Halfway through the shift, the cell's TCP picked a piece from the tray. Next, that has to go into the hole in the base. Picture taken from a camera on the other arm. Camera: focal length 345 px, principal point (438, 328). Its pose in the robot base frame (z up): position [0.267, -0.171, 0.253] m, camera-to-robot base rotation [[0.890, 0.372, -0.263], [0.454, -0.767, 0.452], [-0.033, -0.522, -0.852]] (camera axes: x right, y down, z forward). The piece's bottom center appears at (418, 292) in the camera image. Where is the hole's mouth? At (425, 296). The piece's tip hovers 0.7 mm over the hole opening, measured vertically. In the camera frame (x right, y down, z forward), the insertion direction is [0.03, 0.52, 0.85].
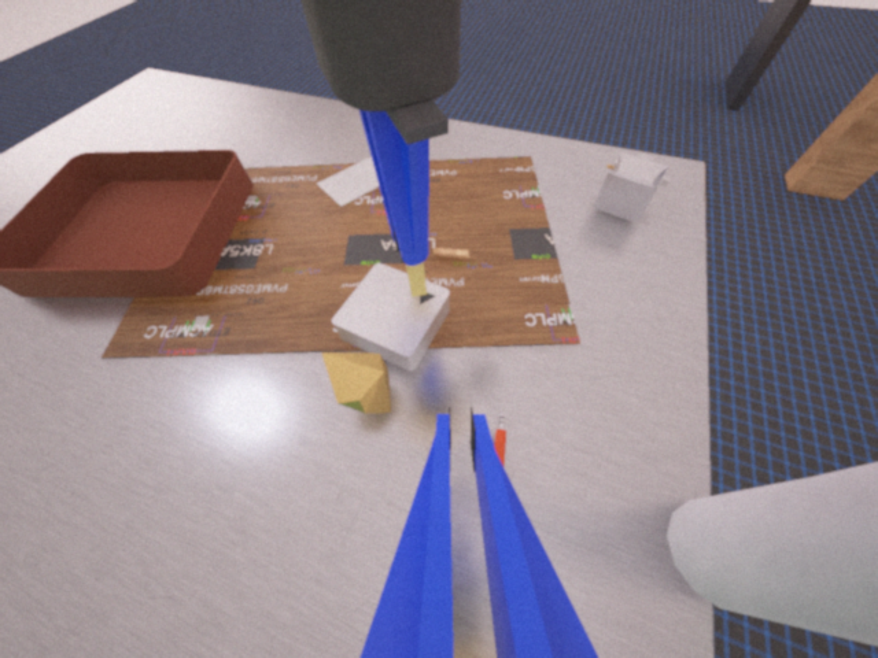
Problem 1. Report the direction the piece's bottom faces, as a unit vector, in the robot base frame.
[0.04, -0.03, -1.00]
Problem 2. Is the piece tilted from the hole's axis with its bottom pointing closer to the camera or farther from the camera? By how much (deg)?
2.8° closer
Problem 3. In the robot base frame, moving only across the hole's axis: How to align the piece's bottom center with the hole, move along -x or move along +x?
+x
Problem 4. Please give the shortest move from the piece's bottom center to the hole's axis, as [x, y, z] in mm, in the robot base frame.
[6.5, -0.9, 0.0]
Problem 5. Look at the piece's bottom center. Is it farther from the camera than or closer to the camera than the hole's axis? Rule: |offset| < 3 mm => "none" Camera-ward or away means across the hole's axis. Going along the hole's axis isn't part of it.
farther
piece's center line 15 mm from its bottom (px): (416, 280)
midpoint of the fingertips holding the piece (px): (411, 253)
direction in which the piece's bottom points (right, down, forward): [0.05, 0.56, 0.83]
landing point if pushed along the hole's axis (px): (418, 293)
